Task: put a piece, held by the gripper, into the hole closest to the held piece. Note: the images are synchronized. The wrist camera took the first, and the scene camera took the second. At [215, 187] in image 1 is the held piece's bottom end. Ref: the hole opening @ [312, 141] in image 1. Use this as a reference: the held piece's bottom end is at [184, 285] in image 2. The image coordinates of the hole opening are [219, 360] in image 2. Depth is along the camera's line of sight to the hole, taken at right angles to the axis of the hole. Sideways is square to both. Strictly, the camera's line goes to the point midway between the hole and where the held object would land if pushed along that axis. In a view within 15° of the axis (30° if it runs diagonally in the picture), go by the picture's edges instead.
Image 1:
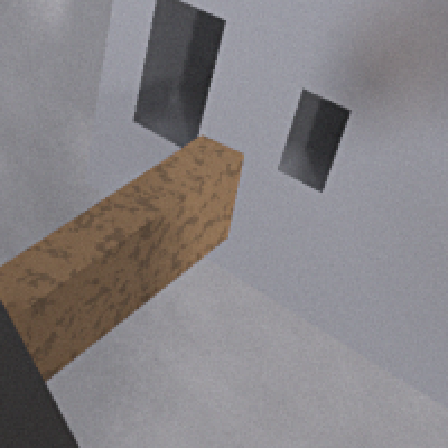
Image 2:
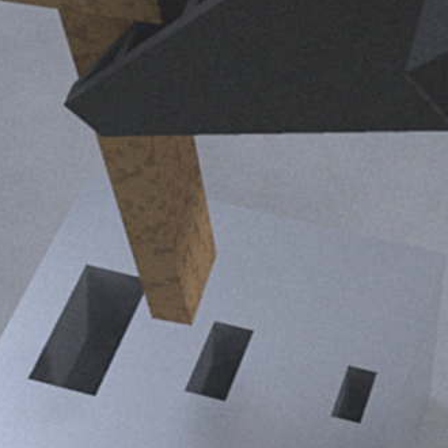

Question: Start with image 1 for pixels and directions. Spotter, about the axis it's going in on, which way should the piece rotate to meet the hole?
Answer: Clockwise
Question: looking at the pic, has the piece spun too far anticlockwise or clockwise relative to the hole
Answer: anticlockwise
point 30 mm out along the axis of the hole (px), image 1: [215, 214]
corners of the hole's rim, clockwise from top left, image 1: [302, 88], [351, 110], [322, 193], [277, 169]
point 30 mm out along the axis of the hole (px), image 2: [200, 271]
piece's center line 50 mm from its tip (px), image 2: [134, 80]
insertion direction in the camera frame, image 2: [0.02, 0.49, 0.87]
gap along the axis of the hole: 24 mm
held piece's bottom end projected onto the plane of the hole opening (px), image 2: [202, 355]
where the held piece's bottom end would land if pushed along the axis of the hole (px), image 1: [292, 131]
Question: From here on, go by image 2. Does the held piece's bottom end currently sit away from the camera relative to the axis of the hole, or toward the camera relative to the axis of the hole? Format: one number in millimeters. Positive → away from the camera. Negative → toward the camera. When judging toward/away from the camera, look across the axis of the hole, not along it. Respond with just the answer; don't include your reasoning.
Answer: 2
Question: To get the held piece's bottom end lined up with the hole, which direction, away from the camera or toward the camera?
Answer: toward
